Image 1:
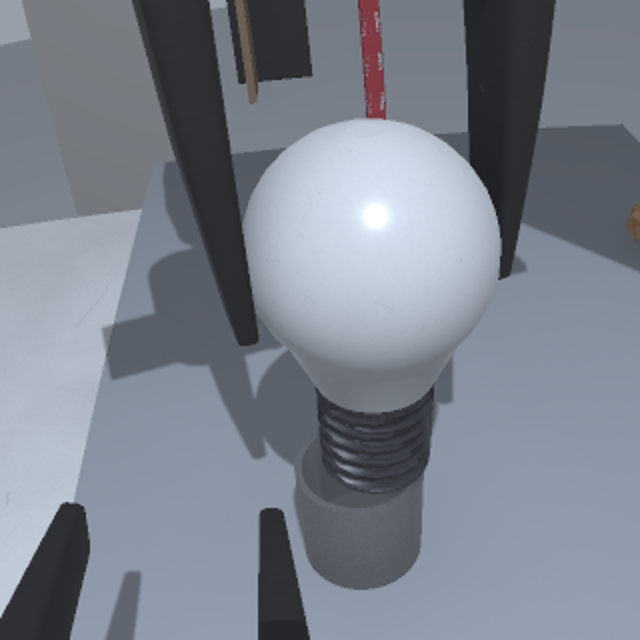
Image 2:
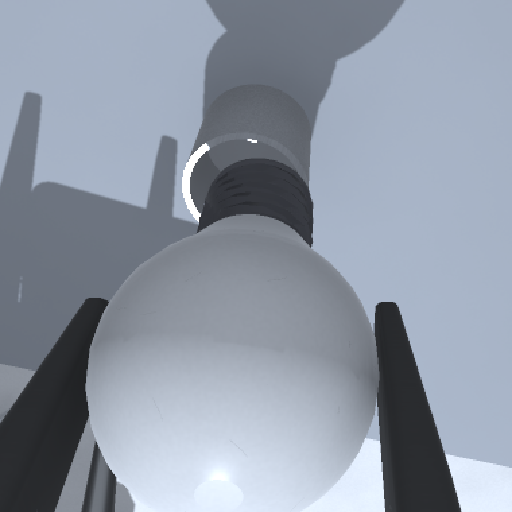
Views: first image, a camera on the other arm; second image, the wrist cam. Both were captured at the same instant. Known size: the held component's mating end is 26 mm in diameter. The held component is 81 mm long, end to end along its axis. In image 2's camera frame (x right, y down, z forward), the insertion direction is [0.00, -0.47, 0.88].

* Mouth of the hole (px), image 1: [359, 463]
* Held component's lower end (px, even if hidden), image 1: [376, 455]
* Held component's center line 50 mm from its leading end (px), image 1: [371, 276]
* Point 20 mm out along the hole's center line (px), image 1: [355, 401]
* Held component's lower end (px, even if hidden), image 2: [260, 202]
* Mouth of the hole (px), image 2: [245, 189]
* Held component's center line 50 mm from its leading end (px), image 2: [239, 346]
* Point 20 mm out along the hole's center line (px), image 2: [236, 235]
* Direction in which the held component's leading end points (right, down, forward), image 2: [-0.01, -0.47, 0.88]
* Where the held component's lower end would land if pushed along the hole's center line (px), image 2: [261, 195]
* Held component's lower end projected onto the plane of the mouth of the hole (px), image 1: [376, 464]
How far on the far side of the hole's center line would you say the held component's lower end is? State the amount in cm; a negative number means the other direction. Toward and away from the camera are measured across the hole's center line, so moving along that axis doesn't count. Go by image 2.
0.10
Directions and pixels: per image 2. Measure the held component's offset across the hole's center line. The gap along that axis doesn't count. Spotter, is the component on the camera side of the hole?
No
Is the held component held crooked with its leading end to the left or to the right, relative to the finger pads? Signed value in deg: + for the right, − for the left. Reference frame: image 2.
-1
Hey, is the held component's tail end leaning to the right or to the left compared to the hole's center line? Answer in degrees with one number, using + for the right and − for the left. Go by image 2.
1
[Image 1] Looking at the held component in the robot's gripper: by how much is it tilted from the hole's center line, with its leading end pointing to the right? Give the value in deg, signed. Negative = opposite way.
-1
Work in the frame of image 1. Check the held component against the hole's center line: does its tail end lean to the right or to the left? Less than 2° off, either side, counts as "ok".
ok
